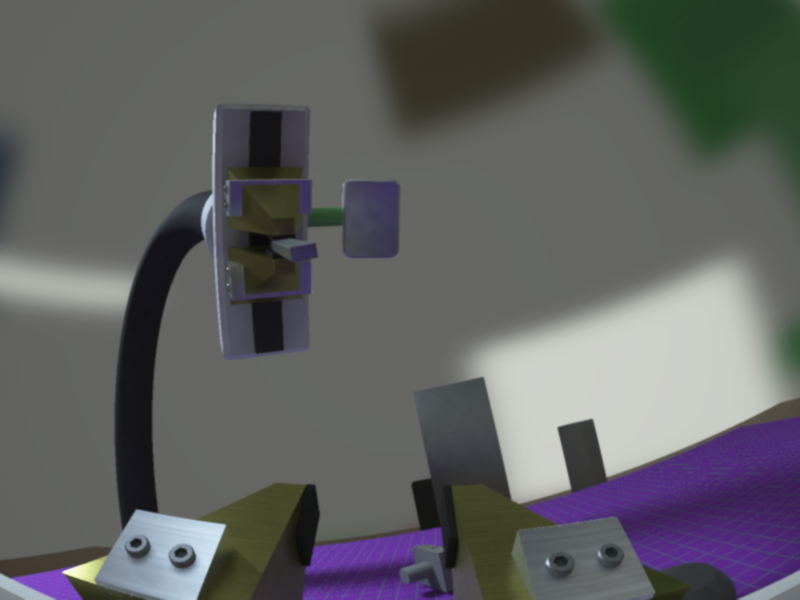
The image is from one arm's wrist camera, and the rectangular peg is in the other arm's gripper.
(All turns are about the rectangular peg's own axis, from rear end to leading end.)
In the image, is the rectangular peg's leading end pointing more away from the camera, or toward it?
toward

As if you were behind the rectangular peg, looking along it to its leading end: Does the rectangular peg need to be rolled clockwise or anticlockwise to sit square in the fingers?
anticlockwise

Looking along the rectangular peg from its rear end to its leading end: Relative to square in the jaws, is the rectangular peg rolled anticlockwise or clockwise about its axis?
clockwise

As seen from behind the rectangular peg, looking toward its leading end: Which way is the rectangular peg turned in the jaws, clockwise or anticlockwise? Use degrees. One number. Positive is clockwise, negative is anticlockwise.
+7
